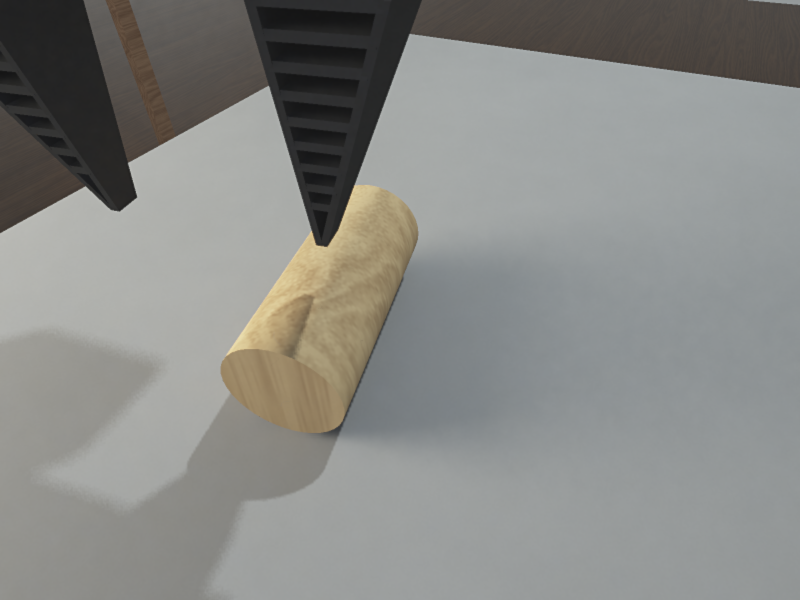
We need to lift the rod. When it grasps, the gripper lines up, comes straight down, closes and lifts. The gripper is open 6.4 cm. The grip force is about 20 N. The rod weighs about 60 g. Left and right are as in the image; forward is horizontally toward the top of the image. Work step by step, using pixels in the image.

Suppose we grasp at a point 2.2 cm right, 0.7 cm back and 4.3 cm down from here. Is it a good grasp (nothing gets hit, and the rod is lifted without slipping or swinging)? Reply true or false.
Open fingertips: (230, 318) and (403, 355)
Their height above the table: 1.2 cm
Way in: clear.
The fingers overlap it by 2.6 cm from their tips.
Width at the pads: 3.8 cm
Once gripped, the pads press on it head-on.
Weight: about 60 g
Center of mass: (335, 296), 1.4 cm horizontally from the middle of where it's gripped
The pads can hold that.
Answer: true
